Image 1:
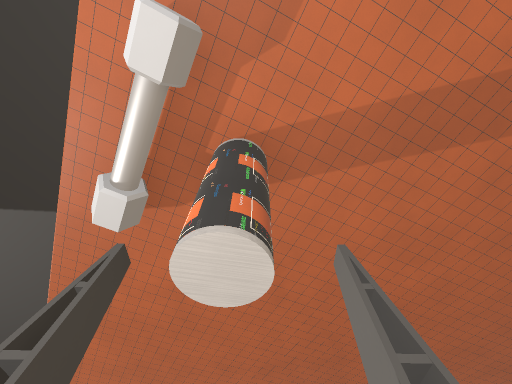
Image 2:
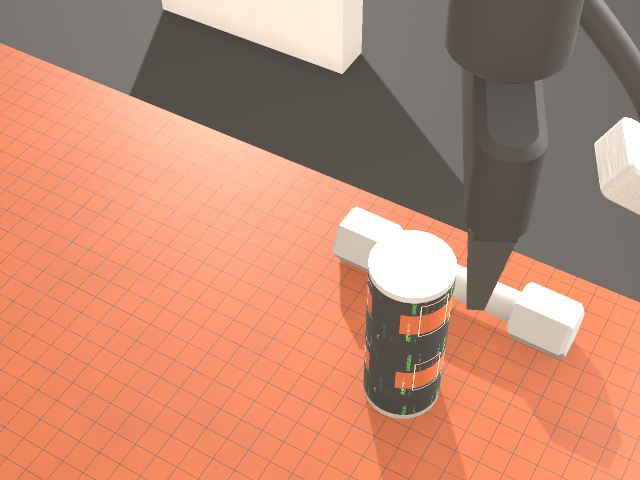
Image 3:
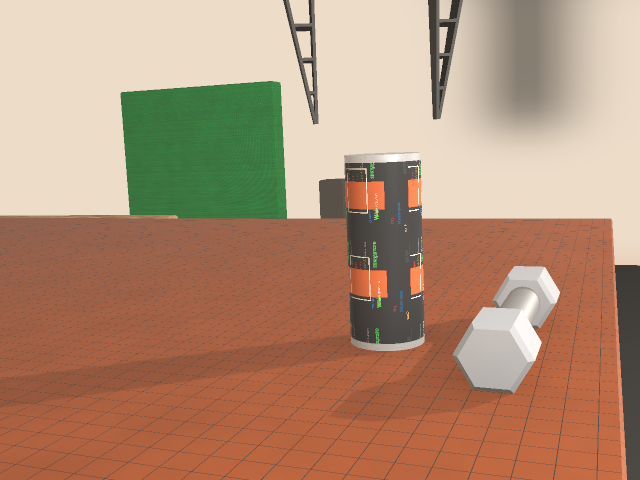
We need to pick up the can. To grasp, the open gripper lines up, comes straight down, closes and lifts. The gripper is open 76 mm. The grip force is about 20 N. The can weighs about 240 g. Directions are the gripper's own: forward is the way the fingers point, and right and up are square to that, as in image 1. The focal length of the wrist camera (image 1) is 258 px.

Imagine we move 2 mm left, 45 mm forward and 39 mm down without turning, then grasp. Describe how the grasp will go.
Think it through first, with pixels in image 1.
Open fingertips: (174, 248) and (302, 249)
Their height above the table: 110 mm
Way in: clear.
The fingers overlap it by 24 mm from their tips.
Width at the pads: 53 mm
Once gripped, the pads press on it head-on.
Weight: about 240 g
Center of mass: (233, 202), 5 mm horizontally from the middle of where it's gripped
The pads can hold that.
Answer: It's held firmly, and lifts cleanly.
